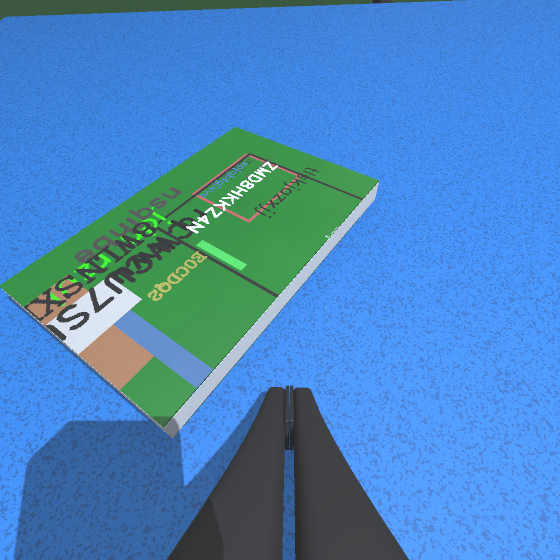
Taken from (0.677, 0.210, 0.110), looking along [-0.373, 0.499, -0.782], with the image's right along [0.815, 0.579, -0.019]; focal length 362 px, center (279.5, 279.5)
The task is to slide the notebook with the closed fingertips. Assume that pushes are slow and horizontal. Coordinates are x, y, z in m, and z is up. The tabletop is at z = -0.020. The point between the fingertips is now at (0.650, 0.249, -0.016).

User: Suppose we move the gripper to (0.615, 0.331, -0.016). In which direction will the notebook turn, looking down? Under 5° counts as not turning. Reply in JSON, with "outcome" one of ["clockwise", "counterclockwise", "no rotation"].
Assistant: {"outcome": "counterclockwise"}

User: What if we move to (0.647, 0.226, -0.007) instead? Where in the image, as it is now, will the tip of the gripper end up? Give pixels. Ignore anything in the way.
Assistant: (238, 440)
